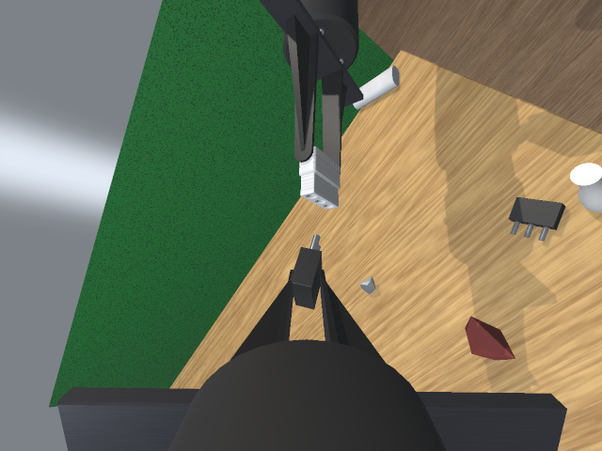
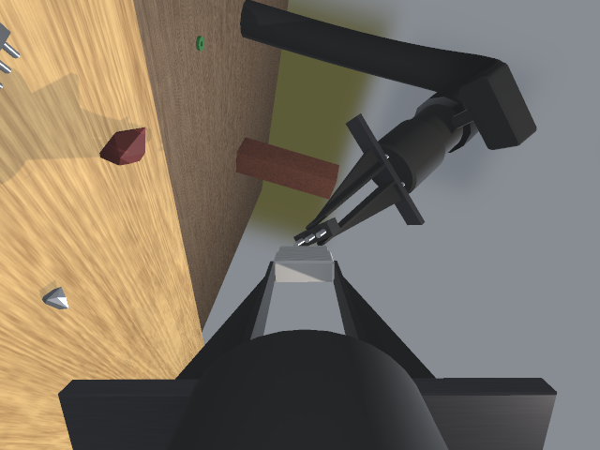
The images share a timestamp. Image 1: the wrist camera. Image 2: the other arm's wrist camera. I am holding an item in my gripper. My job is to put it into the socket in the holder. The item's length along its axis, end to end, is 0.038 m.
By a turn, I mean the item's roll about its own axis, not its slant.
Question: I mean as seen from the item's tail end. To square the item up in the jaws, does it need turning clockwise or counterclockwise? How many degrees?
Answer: Clockwise, 4°
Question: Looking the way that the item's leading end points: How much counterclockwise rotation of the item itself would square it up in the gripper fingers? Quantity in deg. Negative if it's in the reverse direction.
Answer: -4
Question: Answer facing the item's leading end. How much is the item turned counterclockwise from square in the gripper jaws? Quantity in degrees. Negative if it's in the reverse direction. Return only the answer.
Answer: -4
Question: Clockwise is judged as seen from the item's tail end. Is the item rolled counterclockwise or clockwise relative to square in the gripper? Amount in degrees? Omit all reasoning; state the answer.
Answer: Counterclockwise, 4°
